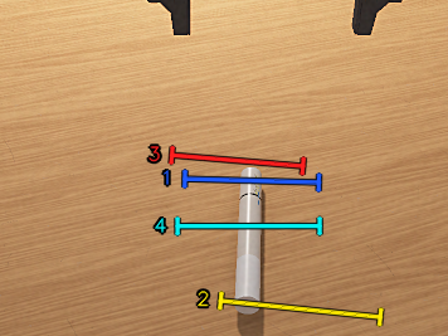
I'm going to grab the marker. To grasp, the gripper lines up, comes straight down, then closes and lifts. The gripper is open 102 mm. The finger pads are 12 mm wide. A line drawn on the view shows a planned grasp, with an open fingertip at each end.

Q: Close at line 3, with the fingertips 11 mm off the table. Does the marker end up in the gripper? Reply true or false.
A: false
